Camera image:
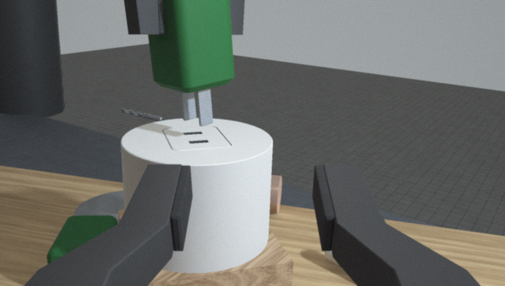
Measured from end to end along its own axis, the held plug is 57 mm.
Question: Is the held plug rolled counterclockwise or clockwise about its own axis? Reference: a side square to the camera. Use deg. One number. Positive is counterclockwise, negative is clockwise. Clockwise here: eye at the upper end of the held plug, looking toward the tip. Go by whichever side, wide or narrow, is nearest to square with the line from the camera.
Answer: 33

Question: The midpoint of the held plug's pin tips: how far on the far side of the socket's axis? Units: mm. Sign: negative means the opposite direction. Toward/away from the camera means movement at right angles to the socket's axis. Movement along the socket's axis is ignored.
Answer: -0.3

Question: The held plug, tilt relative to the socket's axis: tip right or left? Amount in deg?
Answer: right, 5°

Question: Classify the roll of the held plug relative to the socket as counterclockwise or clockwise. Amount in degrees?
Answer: counterclockwise, 23°

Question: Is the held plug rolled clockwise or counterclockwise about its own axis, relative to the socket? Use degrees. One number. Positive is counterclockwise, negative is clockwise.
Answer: 23
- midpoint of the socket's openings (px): (195, 137)
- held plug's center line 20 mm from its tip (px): (193, 77)
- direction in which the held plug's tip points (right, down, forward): [0.05, 0.94, 0.34]
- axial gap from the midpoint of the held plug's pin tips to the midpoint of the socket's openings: 7.2 mm
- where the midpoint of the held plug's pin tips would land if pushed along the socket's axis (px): (197, 137)
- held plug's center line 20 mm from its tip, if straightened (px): (197, 77)
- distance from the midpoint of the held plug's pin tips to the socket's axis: 1.0 mm
